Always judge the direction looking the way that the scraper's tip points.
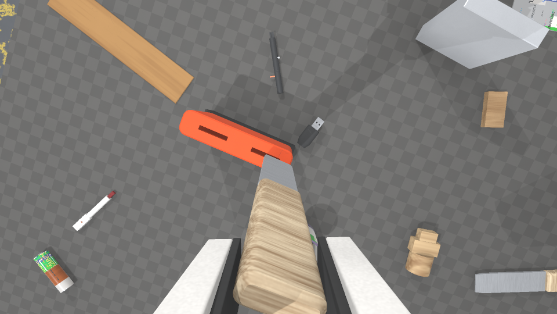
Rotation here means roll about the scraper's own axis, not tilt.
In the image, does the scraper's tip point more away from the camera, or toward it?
Away
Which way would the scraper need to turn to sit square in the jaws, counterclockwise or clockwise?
Counterclockwise
